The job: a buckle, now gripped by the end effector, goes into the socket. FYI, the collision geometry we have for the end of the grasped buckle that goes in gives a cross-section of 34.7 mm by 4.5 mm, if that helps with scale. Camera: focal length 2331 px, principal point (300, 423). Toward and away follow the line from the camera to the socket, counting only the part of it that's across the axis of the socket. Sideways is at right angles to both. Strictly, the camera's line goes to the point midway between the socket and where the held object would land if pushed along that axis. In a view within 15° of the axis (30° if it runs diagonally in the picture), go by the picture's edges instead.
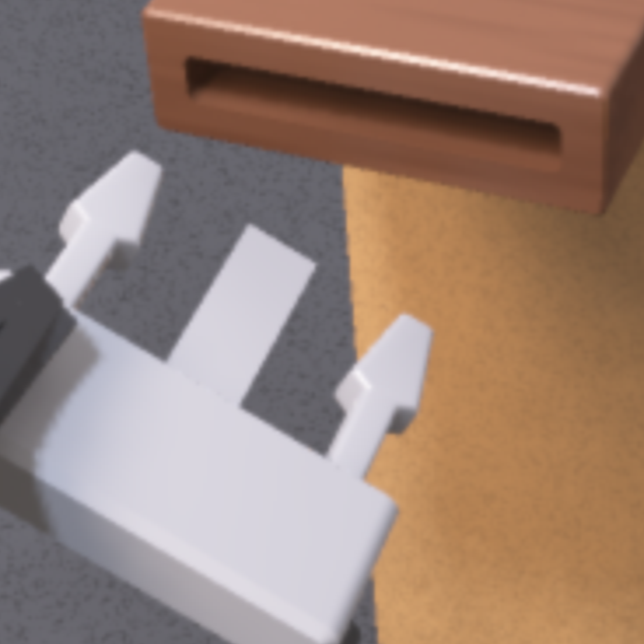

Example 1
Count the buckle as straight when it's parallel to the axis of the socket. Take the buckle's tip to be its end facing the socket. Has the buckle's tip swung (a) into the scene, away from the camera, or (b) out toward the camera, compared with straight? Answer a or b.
a
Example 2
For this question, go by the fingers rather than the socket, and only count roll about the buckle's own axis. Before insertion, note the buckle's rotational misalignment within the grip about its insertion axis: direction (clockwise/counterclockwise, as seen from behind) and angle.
Counterclockwise, 23°
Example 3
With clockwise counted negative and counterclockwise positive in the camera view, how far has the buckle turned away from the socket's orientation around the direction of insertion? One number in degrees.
-29°
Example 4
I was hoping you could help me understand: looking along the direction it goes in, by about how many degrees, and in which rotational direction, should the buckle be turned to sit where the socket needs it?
29° counterclockwise
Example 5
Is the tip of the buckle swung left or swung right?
It's swung left.
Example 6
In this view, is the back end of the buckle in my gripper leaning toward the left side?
No
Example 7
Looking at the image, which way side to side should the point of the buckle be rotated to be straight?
Right
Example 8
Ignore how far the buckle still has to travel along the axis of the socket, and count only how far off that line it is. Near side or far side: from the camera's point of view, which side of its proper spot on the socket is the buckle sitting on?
Far side
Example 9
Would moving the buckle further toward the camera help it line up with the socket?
Yes
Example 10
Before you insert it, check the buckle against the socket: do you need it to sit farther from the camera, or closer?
Closer
